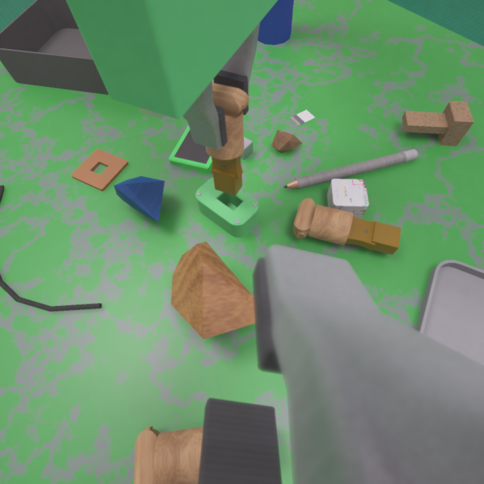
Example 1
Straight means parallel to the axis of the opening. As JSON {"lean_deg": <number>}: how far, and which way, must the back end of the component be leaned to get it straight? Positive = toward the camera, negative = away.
{"lean_deg": 8}
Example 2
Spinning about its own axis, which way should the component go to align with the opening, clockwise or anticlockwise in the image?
It should go clockwise.
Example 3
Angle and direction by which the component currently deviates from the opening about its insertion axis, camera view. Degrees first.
16° counterclockwise
